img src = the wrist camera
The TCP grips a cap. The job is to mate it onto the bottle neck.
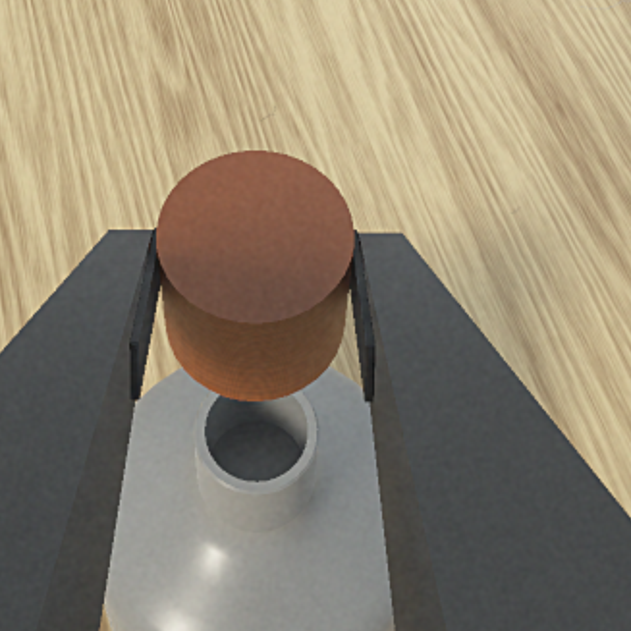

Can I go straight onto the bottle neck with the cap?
Yes. It's lined up and straight, so guide it straight on.
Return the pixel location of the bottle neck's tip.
(256, 429)
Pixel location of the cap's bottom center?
(255, 315)
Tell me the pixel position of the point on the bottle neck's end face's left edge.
(195, 429)
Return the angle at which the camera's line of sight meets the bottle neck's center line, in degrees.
23 degrees
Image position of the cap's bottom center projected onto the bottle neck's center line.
(256, 314)
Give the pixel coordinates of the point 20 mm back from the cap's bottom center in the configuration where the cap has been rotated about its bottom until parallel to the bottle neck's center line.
(255, 238)
